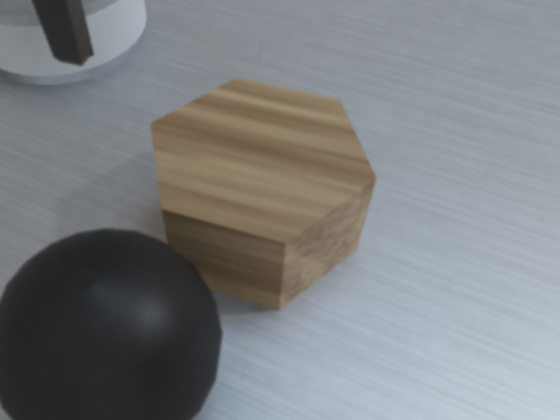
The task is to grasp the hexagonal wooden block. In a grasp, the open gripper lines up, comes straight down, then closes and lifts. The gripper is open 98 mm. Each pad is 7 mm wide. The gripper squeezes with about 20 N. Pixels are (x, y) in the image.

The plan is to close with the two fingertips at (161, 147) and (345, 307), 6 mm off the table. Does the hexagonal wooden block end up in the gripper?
Yes.
